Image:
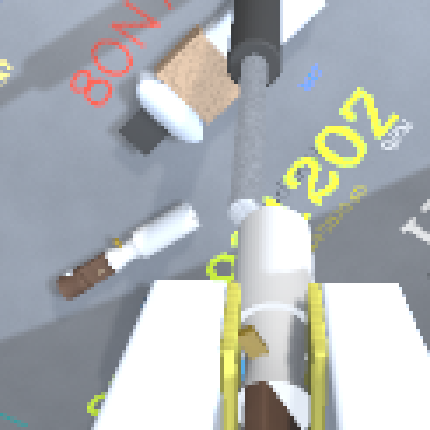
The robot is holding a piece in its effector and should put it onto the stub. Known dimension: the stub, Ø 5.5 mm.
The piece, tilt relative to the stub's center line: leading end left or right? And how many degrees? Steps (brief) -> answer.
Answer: Leading end at (273,235)
30 mm back along its center line: (273,374)
If it were straight, that would be at (272,384)
The difference has a component of 0.6 px right
At about 8.25 px/mm, that's 0.6 / 8.25 = 0.1 mm
Its rear end leans asin(0.1 / 30) = 0° that way
=> 0°
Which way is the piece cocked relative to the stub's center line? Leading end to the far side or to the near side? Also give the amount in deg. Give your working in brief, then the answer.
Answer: Leading end at (273,235)
30 mm back along its center line: (273,374)
If it were straight, that would be at (272,384)
The difference has a component of 10.4 px to the near side
At about 5.55 px/mm, that's 10.4 / 5.55 = 1.9 mm
Its rear end leans asin(1.9 / 30) = 4° that way, so its leading end points to the far side
=> 4° to the far side
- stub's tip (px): (245,213)
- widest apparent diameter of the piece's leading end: 73 px
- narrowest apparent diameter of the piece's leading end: 60 px
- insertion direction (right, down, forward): [0.13, -0.58, 0.80]
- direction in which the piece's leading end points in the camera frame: [0.13, -0.53, 0.84]
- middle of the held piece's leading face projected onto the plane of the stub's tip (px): (273,218)
